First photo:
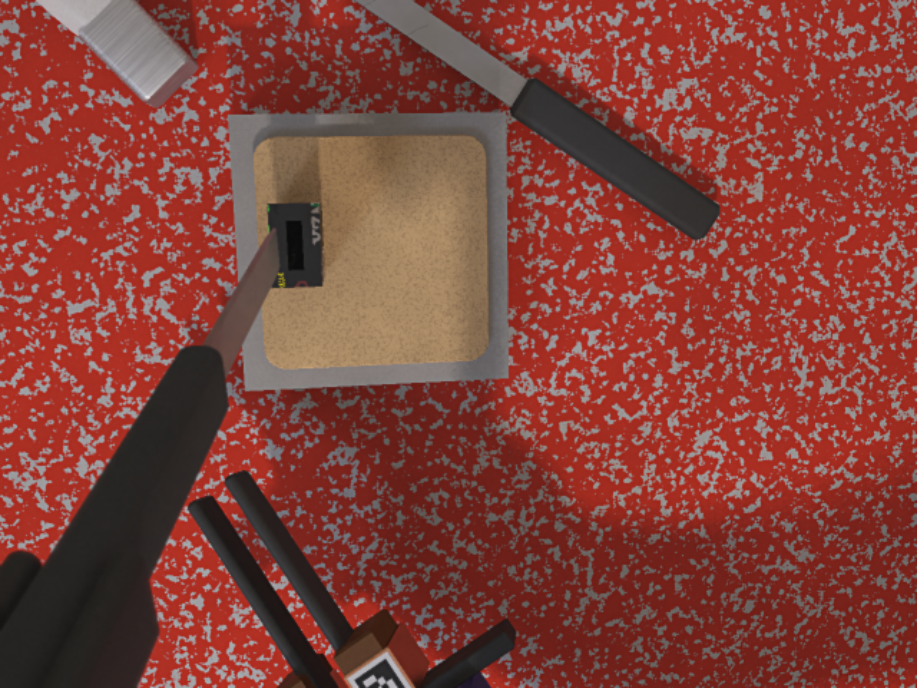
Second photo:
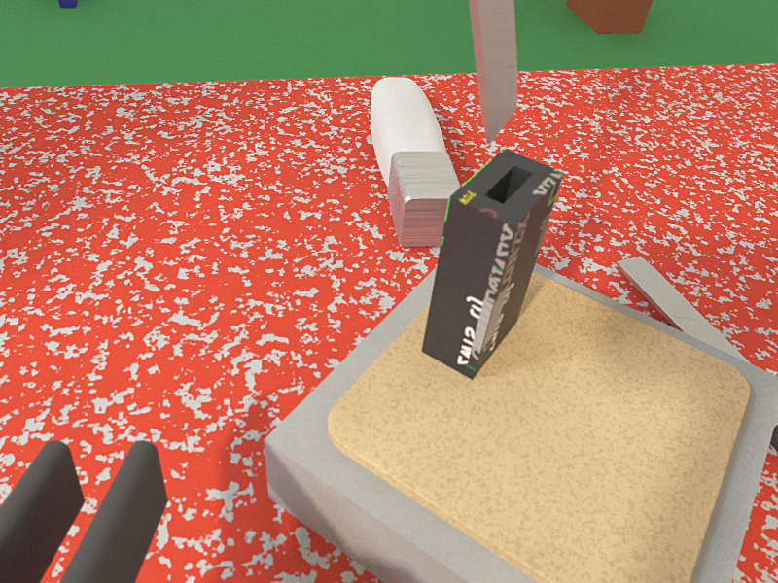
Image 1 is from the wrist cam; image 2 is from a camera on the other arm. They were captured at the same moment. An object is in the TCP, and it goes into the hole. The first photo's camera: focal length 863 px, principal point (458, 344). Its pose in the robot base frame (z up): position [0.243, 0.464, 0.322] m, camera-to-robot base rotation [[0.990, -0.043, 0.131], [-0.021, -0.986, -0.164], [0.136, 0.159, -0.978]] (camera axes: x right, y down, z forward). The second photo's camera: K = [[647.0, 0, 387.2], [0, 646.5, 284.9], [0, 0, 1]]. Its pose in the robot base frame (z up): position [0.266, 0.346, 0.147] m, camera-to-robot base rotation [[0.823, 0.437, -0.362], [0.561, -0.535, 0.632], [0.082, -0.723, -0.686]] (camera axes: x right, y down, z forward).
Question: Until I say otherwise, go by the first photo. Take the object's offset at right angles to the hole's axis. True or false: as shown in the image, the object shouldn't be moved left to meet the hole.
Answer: True

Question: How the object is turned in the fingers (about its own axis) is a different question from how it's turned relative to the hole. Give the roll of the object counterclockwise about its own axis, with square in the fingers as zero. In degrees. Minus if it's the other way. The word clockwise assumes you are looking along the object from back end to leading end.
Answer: 0

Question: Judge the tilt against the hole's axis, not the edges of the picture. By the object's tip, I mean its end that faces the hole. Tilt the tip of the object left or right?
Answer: Left

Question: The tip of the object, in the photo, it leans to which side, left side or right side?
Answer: right

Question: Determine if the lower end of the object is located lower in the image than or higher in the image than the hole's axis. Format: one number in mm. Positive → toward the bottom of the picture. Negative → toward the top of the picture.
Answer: 0

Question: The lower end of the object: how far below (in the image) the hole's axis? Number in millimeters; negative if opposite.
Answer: 0

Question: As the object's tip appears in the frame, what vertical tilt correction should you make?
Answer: Tip tilted down

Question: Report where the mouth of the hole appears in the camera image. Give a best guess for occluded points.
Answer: (295, 245)

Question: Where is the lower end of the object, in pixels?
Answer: (276, 247)

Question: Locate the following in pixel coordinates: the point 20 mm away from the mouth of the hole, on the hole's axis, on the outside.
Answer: (291, 249)

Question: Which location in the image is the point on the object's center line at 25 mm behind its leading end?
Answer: (257, 283)

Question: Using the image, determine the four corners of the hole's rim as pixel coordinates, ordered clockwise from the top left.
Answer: (285, 220), (301, 220), (304, 270), (288, 270)

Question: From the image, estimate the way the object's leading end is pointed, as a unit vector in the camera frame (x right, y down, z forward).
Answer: [0.00, -0.45, 0.89]

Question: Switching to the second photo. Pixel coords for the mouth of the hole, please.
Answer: (509, 184)

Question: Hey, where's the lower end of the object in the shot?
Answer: (502, 125)

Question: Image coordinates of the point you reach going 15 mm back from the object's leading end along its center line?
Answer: (496, 57)

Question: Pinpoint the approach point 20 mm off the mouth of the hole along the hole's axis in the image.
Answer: (532, 91)

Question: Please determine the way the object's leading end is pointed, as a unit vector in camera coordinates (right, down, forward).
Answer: [0.20, 0.59, 0.79]

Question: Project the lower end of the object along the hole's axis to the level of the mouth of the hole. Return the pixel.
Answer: (490, 175)

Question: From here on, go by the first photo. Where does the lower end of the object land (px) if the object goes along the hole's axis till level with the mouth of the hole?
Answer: (279, 245)

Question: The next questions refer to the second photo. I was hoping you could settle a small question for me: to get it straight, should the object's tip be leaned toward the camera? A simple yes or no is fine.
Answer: Yes

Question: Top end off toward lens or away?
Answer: toward

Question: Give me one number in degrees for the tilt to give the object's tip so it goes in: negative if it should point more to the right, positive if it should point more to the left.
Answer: +13°
